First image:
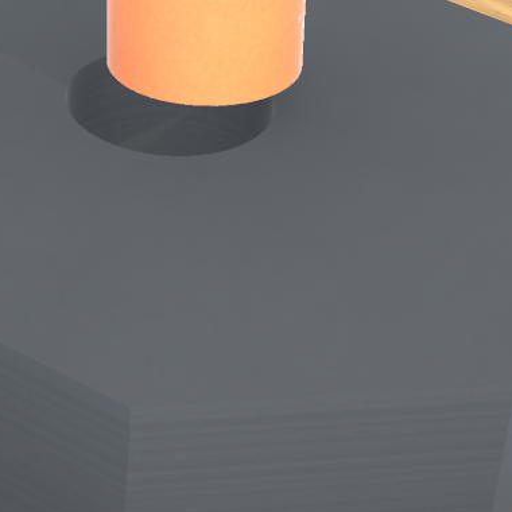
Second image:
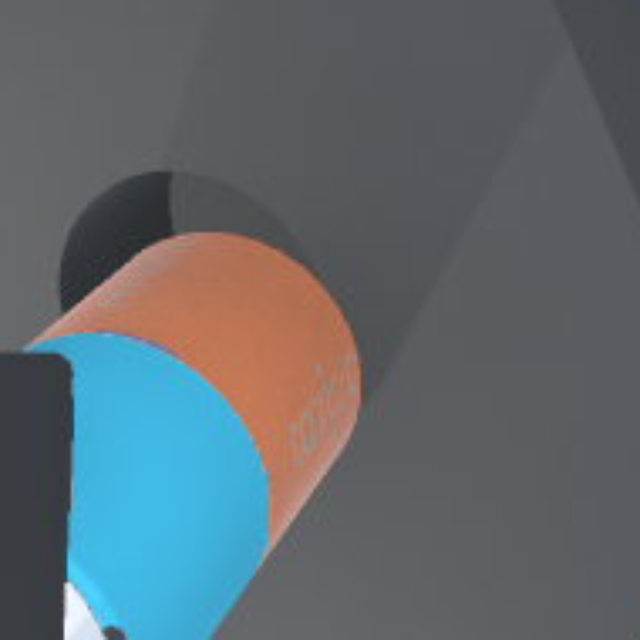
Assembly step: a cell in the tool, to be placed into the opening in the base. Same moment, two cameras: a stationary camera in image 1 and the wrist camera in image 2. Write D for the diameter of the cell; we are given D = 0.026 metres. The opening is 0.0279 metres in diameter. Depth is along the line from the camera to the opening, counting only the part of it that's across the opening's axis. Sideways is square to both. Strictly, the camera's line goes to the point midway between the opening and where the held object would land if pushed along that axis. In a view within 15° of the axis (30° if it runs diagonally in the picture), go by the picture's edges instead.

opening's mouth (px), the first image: (170, 99)
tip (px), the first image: (204, 64)
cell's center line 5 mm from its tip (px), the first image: (205, 30)
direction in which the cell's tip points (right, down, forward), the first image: [-0.04, 0.84, 0.53]
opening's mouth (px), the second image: (190, 317)
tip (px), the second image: (224, 369)
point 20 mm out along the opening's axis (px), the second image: (89, 414)
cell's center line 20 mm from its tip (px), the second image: (137, 464)
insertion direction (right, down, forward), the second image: [0.46, -0.54, 0.71]
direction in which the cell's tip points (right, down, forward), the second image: [0.41, -0.50, 0.76]
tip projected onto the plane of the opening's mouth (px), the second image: (239, 353)
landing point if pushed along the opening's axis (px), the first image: (202, 87)
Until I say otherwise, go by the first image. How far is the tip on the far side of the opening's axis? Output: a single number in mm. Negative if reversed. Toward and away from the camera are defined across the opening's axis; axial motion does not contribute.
3.9
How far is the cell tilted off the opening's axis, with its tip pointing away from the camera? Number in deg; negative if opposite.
-4
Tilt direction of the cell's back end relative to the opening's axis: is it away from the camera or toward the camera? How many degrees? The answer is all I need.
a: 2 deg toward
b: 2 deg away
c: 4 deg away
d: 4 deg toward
c
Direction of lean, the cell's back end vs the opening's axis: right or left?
left
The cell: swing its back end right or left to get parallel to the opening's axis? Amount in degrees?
2 deg right
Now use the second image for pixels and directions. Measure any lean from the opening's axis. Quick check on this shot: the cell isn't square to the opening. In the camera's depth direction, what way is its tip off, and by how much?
Away from the camera, 5°
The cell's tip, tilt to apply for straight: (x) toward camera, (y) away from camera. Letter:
x
